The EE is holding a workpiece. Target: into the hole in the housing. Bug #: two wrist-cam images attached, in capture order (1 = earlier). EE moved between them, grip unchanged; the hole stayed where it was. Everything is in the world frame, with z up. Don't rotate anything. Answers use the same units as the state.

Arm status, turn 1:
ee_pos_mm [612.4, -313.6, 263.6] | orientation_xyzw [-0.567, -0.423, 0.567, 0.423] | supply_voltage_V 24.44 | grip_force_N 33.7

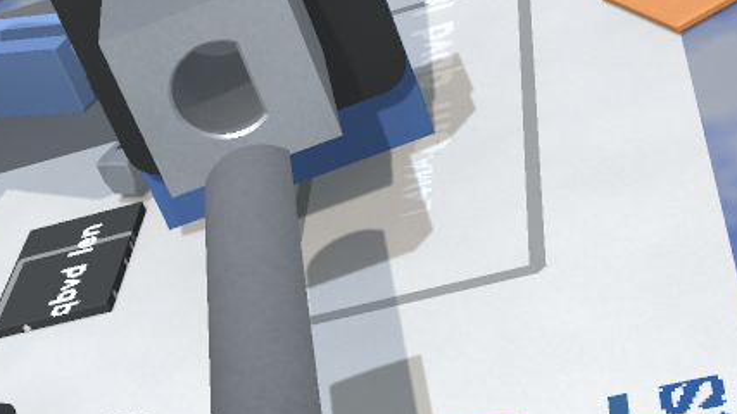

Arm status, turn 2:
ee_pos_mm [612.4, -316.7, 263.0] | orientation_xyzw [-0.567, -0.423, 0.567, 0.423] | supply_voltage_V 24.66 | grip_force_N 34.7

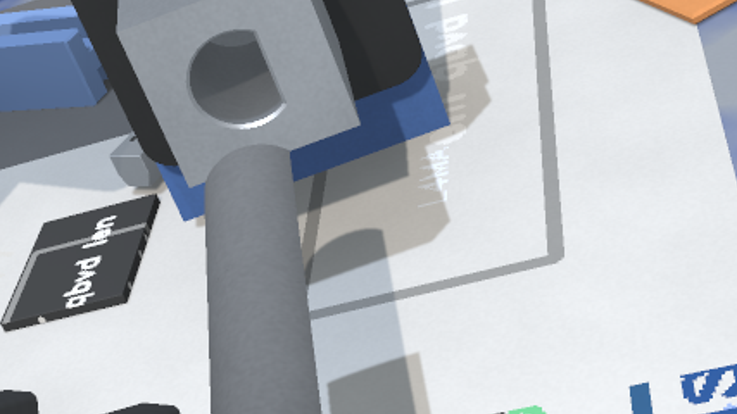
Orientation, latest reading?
[-0.567, -0.423, 0.567, 0.423]
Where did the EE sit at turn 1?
[612.4, -313.6, 263.6]
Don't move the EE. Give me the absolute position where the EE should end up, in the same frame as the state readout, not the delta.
[612.4, -316.7, 263.0]
